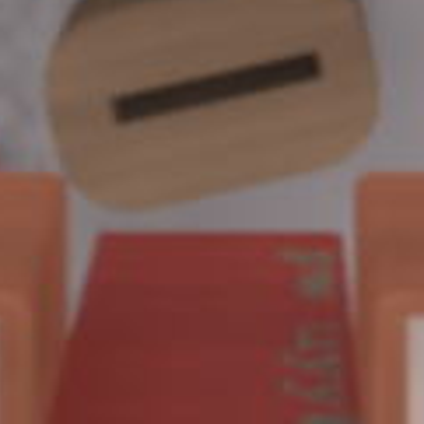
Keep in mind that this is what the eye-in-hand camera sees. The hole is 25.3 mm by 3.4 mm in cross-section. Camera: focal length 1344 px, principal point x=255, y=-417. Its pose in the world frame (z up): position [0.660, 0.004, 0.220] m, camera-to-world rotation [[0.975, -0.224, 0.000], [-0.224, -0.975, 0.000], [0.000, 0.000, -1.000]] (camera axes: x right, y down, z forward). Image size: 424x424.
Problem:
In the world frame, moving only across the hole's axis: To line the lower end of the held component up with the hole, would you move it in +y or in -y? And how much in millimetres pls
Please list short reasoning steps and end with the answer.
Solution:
Move right ≈ -1.6 mm, along [0.96, -0.29, 0.00]
Move away from the camera ≈ -4.8 mm, along [-0.29, -0.96, 0.00]
y: -1.6 × -0.29 + -4.8 × -0.96 = 5.1 mm
Answer: 5.1 mm +y
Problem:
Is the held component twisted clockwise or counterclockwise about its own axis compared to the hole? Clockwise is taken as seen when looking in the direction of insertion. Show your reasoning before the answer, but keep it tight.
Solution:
Across its leading end, its midline runs from x=98, y=240 to x=342, y=241
Matched to the hole, that would run from x=101, y=267 to x=339, y=214
So it's rolled about 13° clockwise
Answer: Clockwise
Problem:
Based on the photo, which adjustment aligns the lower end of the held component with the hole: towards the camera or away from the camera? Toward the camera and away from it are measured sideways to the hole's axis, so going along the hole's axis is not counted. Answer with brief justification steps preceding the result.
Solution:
Leading end at x=220, y=241, hole at x=215, y=88
Gap along the axis ≈ 27.0 mm
Pushed straight in, it lands at x=226, y=129
Its miss has a component of 40.5 px away from the camera
Scale that way ≈ 8.45 px/mm
Offset = 40.5 / 8.45 = 4.8 mm
Answer: Towards
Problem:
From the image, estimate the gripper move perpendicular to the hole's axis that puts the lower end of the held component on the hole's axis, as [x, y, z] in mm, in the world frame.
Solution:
[-0.1, 5.0, 0.0]
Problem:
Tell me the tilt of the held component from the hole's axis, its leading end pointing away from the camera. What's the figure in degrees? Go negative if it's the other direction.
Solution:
0
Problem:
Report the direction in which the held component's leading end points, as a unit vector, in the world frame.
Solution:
[0.01, -0.01, -1.00]
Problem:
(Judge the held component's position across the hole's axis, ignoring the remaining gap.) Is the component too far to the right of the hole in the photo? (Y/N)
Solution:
Y
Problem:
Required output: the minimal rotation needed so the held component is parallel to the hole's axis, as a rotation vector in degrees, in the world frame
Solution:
[0, 1, 0]
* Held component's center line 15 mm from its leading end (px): x=213, y=324
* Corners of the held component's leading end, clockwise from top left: x=98, y=229, x=342, y=231, x=342, y=252, x=98, y=250
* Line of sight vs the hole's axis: 21°
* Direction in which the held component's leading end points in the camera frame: [0.01, 0.01, 1.00]
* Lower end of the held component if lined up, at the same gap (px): x=207, y=191
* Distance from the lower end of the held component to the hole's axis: 5.0 mm
